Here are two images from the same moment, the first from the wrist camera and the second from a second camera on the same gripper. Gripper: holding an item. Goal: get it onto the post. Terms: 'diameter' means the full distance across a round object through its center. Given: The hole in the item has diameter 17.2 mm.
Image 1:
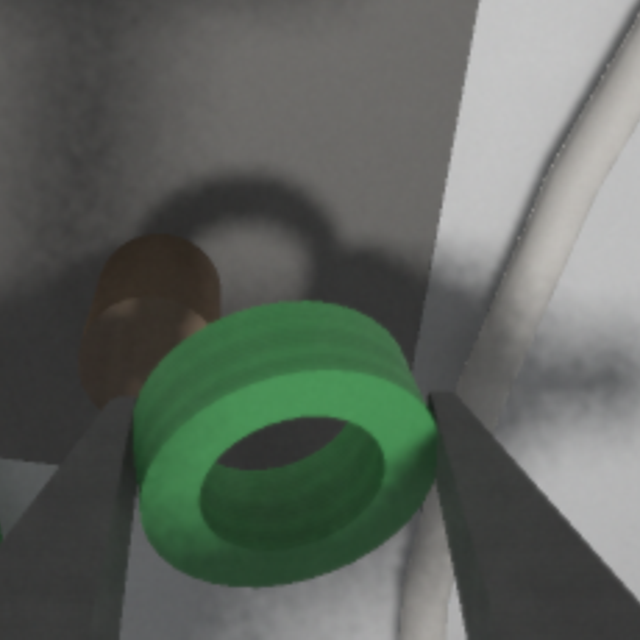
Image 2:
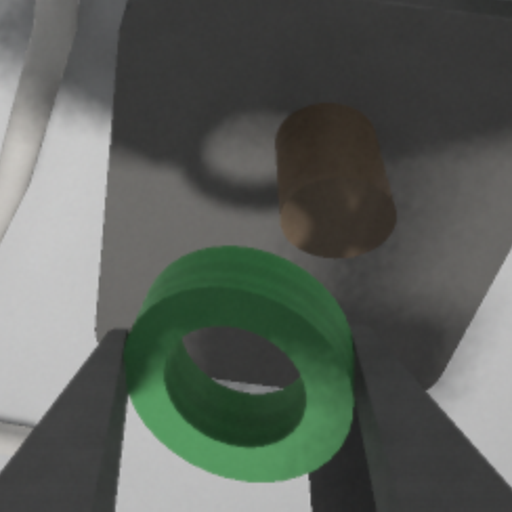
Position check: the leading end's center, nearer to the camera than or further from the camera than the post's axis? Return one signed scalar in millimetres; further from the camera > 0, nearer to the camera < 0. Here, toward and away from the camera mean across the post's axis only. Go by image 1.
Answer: -5.6
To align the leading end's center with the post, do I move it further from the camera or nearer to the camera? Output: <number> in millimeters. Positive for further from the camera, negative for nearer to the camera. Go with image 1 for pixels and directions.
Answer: 5.6
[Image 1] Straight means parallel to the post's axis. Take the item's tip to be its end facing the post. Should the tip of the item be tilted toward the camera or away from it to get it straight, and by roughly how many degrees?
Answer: Away from the camera, 15°
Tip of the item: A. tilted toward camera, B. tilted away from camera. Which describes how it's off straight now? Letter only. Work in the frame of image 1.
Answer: A
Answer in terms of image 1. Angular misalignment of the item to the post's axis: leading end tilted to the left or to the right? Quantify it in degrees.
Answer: Left, 10°
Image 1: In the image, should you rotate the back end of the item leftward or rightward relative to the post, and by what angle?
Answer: Leftward, 10°
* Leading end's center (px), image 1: [273, 408]
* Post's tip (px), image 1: [149, 363]
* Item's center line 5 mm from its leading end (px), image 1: [285, 453]
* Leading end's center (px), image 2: [244, 338]
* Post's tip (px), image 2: [337, 219]
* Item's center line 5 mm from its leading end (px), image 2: [238, 367]
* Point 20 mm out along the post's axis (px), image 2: [358, 349]
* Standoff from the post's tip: 15.8 mm
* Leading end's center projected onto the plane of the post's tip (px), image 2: [244, 240]
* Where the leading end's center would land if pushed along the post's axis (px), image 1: [265, 322]
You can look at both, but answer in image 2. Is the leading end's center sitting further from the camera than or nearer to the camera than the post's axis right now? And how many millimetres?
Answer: Further, 3.6 mm
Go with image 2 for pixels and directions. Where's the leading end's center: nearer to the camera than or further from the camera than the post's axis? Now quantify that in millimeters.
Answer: Further, 3.6 mm
